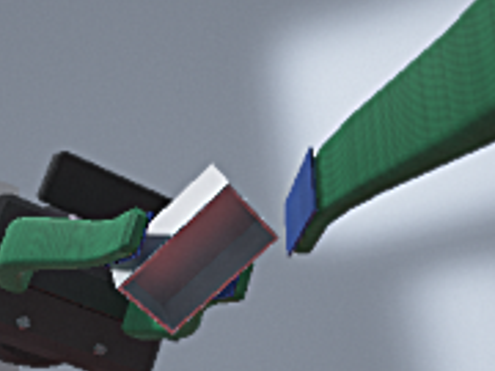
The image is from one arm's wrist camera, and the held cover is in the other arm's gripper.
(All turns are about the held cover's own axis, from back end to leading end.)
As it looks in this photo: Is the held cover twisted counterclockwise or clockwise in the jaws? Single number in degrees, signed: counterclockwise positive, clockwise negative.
-19
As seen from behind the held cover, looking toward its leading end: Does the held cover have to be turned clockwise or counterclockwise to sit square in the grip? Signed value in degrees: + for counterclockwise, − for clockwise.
-19
